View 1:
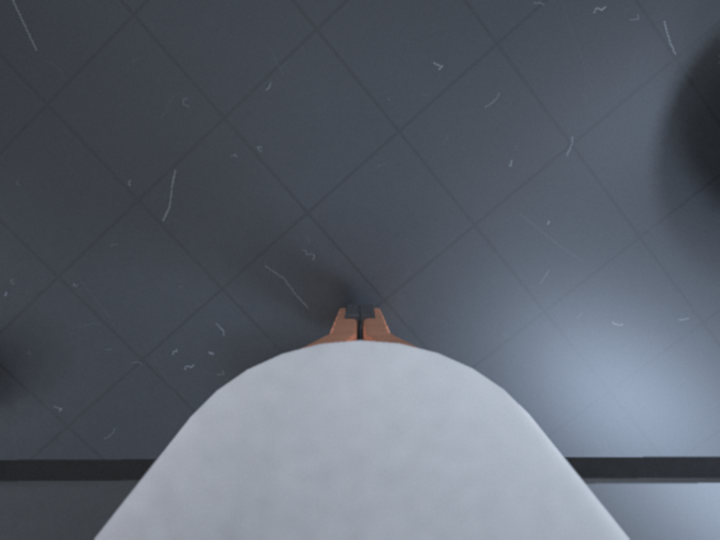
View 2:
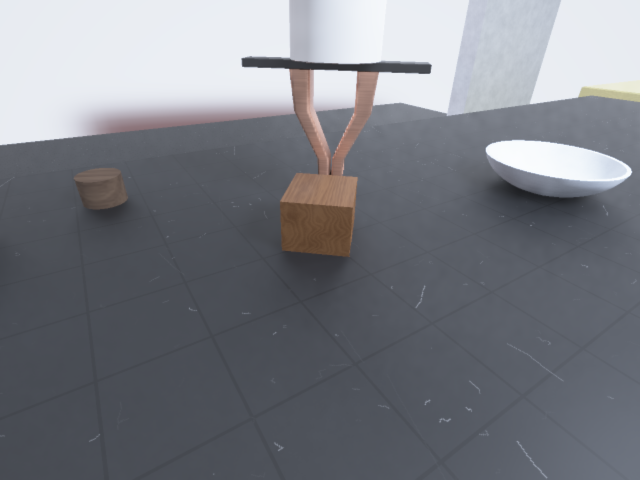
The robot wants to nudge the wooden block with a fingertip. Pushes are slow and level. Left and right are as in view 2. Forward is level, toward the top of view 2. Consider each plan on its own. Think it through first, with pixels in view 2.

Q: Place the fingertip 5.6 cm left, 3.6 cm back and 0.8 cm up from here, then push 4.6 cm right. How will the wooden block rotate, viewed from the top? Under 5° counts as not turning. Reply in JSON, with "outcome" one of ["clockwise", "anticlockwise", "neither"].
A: Center of mass: [321, 212]
Path: [257, 197] to [319, 198]
Looking along the push, its line passes 1.9 cm left of the center of mass.
Pushing on the left turns it clockwise.
Answer: {"outcome": "clockwise"}

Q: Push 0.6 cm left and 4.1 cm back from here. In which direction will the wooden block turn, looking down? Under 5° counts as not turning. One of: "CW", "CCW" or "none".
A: Center of mass: [321, 212]
Path: [330, 190] to [323, 211]
The line of the push goes through the center of mass.
That leaves almost no lever to turn it.
Answer: none

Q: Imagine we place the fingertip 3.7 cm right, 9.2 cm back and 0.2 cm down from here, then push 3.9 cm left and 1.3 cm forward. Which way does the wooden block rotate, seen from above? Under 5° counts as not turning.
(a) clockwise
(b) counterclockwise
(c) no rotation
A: Center of mass: [321, 212]
Path: [391, 251] to [330, 240]
Looking along the push, its line passes 2.0 cm left of the center of mass.
Pushing on the left turns it clockwise.
Answer: a

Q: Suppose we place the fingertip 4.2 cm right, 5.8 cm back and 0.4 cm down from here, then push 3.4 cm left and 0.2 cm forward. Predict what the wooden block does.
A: Center of mass: [321, 212]
Path: [390, 228] to [342, 226]
Looking along the push, its line passes 0.1 cm left of the center of mass.
That leaves almost no lever to turn it.
Answer: It slides along with almost no turn.

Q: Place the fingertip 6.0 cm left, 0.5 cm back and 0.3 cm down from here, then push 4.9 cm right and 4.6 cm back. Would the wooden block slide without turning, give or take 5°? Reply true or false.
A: Center of mass: [321, 212]
Path: [258, 195] to [315, 221]
The line of the push goes through the center of mass.
The fingertip meets that side 35° from head-on, so it slides along it, and the force ends up left of the center of mass.
That turns it clockwise.
Answer: false
